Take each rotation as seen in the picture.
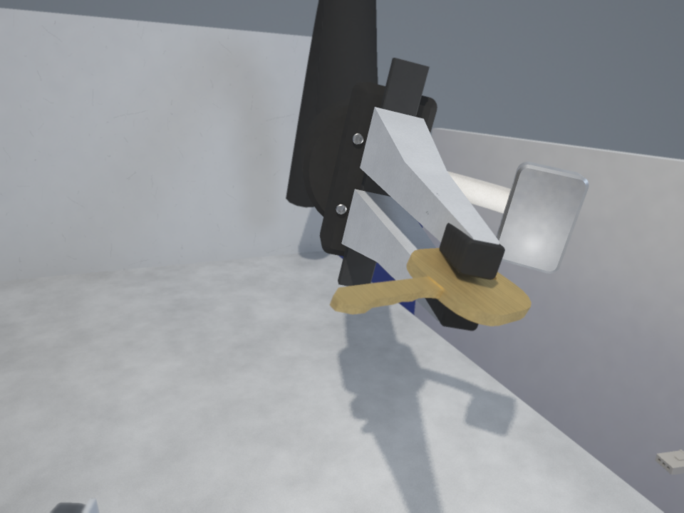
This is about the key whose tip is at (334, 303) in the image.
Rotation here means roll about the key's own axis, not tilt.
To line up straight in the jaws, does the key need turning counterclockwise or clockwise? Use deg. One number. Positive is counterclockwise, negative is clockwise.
10
